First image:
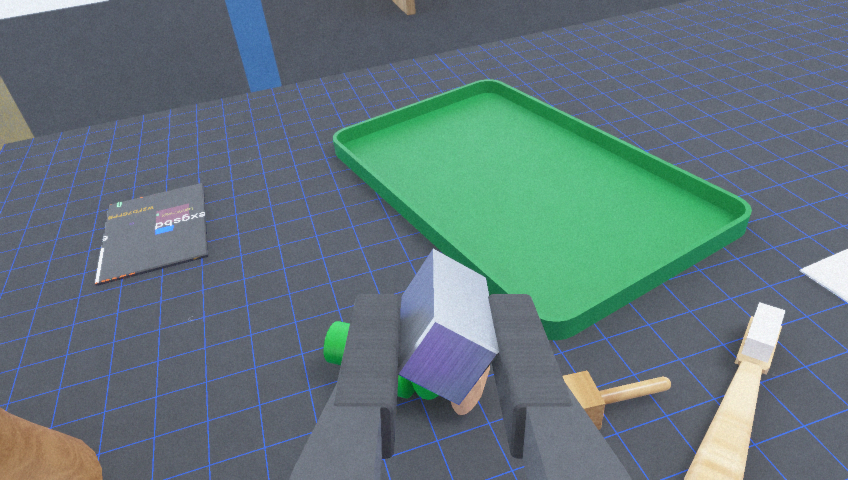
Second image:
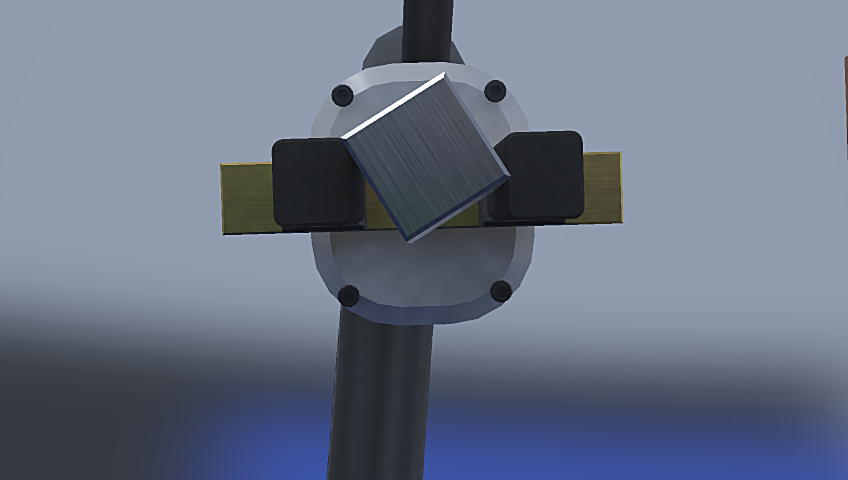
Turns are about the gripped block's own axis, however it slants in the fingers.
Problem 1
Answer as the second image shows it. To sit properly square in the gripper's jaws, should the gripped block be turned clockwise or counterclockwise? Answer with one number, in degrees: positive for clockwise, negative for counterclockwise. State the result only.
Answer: +30.6
